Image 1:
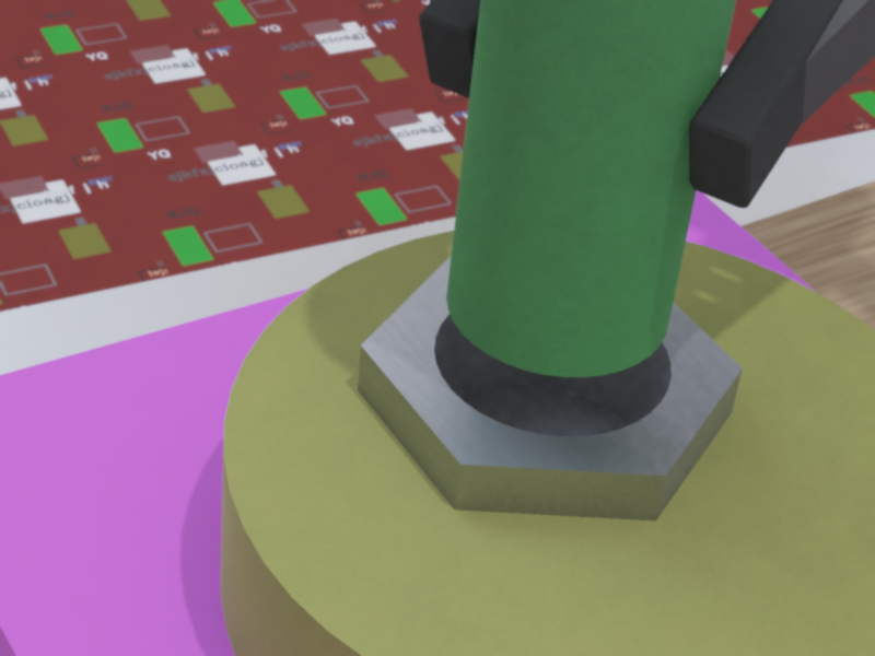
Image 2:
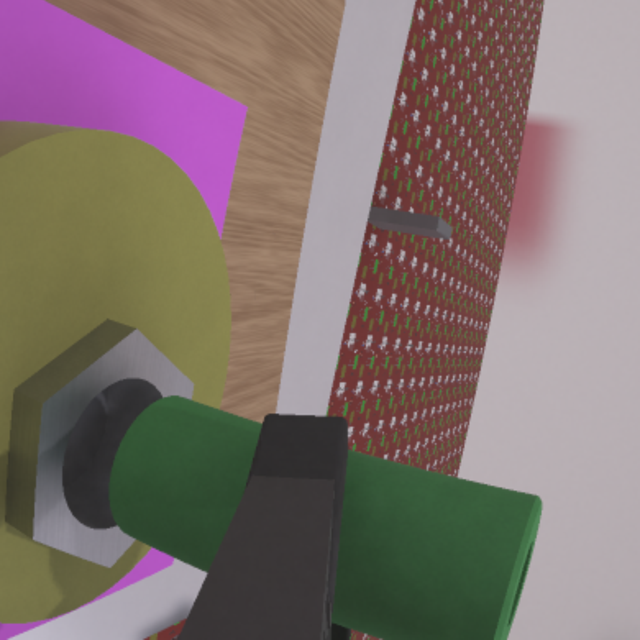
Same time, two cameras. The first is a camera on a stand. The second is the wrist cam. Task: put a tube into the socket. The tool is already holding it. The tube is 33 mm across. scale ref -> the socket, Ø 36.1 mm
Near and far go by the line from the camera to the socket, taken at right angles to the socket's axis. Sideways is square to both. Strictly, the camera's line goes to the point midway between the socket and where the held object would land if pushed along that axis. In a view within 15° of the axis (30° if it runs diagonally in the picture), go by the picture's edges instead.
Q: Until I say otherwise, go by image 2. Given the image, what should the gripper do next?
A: It's lined up and straight, so slide it straight in.
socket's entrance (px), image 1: [552, 356]
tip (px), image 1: [557, 305]
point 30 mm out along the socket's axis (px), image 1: [579, 193]
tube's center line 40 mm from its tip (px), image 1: [595, 71]
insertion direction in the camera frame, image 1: [-0.09, 0.79, 0.61]
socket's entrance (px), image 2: [120, 455]
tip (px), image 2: [160, 468]
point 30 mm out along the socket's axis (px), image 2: [233, 502]
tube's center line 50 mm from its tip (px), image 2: [378, 546]
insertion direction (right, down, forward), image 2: [-0.93, -0.13, 0.34]
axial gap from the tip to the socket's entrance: 11 mm
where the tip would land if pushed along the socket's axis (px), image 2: [123, 452]
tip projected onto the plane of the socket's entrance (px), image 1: [548, 360]
